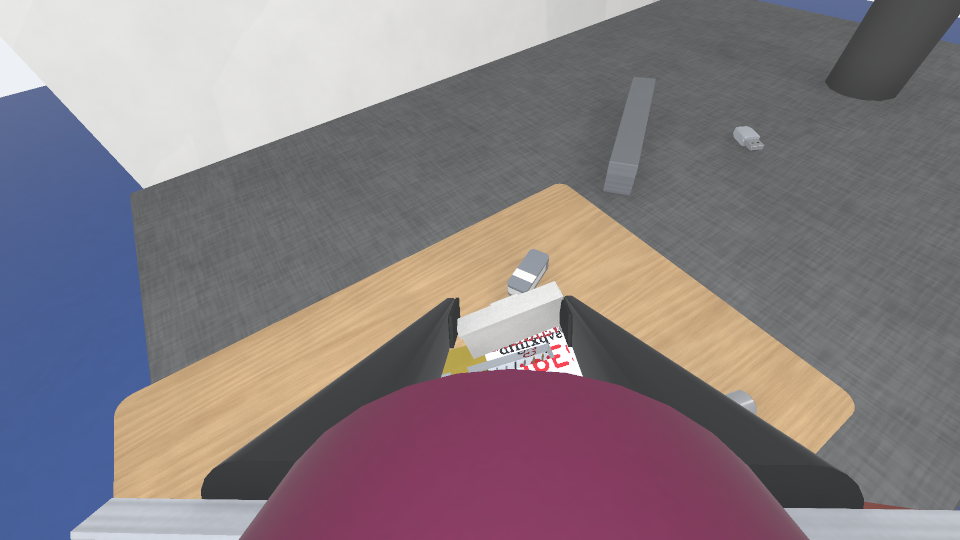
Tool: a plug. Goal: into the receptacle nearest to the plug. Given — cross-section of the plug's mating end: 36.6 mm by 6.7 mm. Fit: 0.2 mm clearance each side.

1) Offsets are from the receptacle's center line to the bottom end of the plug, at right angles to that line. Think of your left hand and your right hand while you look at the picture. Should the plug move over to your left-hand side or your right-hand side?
It should move over to the left-hand side.
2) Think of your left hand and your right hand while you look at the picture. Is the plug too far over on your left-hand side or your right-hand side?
It's too far over on the right-hand side.
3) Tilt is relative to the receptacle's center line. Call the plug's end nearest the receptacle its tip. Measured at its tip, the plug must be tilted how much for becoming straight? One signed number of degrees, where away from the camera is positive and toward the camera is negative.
-2°
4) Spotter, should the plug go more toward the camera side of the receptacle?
Yes
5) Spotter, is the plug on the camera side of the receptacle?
No
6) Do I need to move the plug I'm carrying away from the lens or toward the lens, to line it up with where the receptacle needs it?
I need to move it toward the lens.
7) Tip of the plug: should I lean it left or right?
Left.
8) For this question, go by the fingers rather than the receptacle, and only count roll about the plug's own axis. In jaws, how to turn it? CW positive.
+19°
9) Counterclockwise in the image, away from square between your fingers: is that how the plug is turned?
Yes
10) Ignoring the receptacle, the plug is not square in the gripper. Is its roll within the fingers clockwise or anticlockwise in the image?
Anticlockwise
